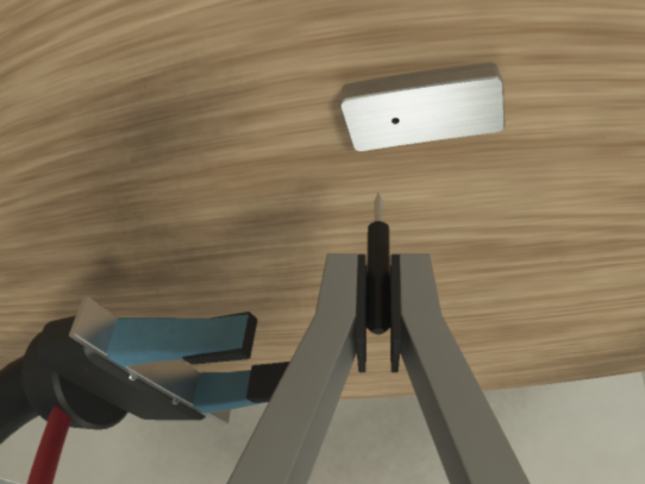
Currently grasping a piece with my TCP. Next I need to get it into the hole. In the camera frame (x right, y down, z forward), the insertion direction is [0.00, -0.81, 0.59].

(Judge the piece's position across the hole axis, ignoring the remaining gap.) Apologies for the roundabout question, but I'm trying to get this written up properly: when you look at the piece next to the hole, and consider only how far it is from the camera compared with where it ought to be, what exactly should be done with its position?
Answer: Move it farther from the camera
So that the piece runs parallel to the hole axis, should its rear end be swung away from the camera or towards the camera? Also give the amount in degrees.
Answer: 0°
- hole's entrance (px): [395, 120]
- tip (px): [378, 192]
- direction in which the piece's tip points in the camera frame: [0.00, -0.81, 0.59]
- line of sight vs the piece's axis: 45°
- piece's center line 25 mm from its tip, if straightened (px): [378, 248]
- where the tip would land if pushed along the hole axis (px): [378, 118]
